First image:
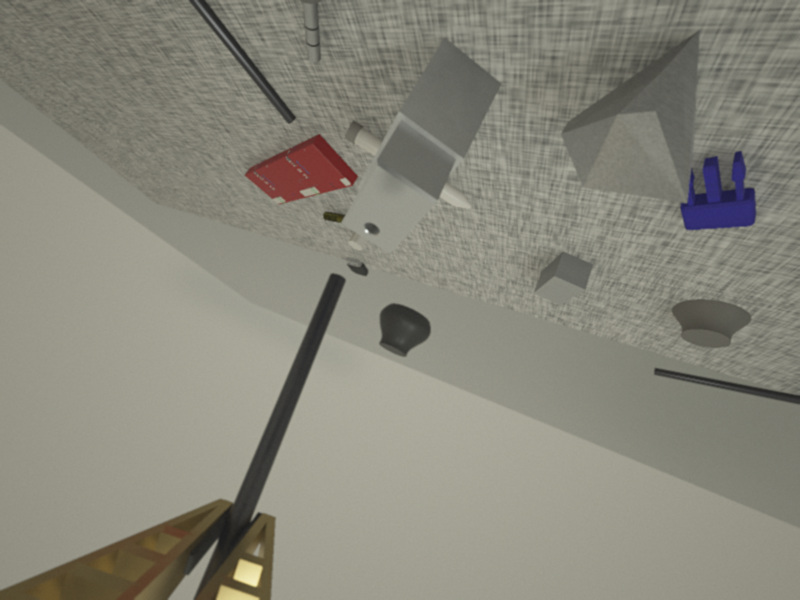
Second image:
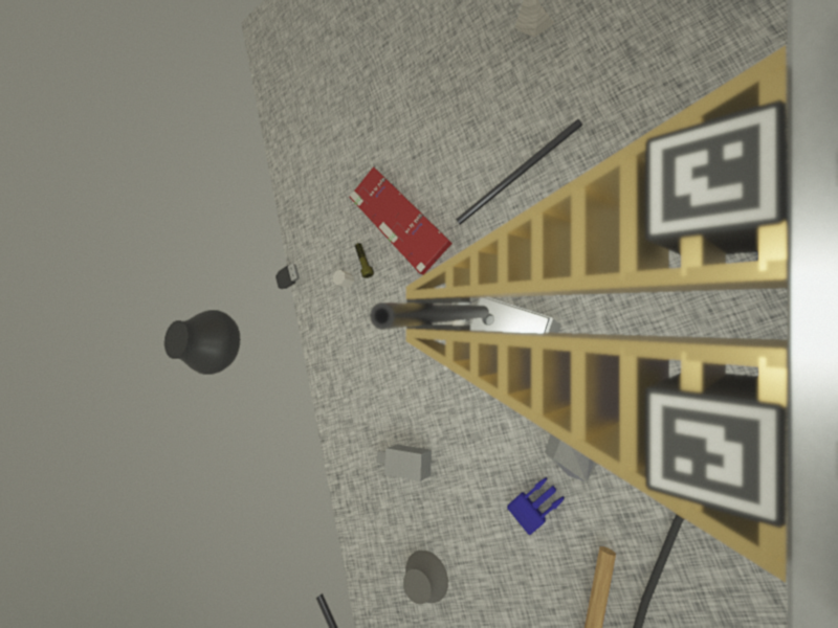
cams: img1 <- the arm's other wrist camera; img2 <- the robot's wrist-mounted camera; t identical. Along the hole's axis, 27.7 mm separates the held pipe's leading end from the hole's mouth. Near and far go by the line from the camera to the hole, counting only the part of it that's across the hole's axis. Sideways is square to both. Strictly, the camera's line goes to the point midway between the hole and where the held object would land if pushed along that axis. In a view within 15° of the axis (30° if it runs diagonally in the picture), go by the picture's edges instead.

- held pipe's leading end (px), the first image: [338, 277]
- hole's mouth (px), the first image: [371, 229]
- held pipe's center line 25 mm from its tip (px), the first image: [313, 337]
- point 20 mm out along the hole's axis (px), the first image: [352, 265]
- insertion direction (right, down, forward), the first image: [0.35, -0.80, 0.49]
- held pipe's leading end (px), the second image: [482, 311]
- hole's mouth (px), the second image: [487, 319]
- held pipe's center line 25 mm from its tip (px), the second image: [471, 311]
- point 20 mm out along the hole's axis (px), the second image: [484, 316]
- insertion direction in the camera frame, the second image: [0.28, 0.07, 0.96]
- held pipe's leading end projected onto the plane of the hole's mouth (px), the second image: [488, 315]
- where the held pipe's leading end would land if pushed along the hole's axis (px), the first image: [366, 226]
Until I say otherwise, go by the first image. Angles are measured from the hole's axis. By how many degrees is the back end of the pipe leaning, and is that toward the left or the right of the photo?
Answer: 6°, toward the right.
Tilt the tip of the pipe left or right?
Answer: Right
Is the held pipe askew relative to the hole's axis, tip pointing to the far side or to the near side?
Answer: near side
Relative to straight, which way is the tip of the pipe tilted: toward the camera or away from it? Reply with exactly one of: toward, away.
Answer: toward
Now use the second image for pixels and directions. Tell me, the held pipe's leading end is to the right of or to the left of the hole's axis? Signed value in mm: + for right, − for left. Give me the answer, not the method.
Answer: 0.3
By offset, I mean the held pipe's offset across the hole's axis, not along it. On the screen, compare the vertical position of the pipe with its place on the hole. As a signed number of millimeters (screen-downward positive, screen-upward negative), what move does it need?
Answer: +2.4 mm
